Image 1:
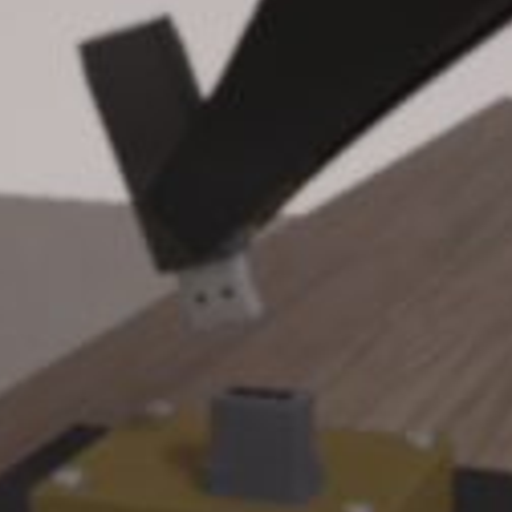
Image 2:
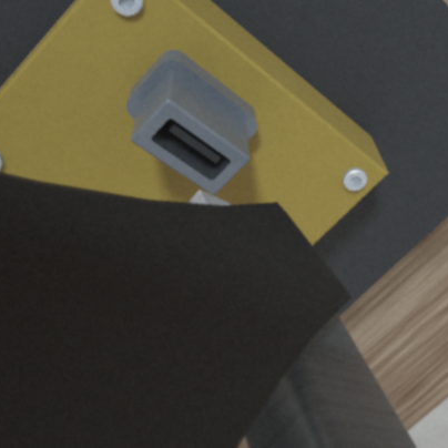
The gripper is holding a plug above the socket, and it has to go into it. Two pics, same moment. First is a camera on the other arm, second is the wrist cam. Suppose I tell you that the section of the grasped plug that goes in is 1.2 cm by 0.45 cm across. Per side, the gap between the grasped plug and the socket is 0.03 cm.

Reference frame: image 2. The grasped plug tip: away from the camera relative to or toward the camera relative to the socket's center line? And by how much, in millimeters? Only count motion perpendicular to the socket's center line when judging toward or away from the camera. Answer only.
4 mm away

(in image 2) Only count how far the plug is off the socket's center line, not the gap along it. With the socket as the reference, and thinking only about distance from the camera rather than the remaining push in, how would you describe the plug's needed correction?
Closer to the camera

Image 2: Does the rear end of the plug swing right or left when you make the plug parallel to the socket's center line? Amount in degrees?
16.5° left

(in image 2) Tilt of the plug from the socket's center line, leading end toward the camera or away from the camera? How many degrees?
6.3° toward
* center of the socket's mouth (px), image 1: (261, 393)
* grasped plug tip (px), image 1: (229, 321)
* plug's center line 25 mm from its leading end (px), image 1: (180, 188)
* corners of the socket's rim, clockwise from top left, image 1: (223, 394), (234, 386), (299, 392), (289, 401)
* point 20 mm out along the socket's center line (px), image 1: (258, 286)
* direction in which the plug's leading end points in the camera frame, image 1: [0.30, 0.87, 0.39]
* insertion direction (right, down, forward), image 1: [0.00, 0.92, 0.40]
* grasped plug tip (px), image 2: (220, 213)
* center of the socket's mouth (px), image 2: (191, 150)
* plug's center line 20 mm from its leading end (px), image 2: (266, 307)
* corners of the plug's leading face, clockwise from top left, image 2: (199, 188), (257, 215), (239, 236), (179, 210)
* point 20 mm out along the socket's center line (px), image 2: (188, 218)
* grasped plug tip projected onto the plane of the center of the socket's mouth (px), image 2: (219, 171)
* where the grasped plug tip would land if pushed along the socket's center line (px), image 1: (231, 390)
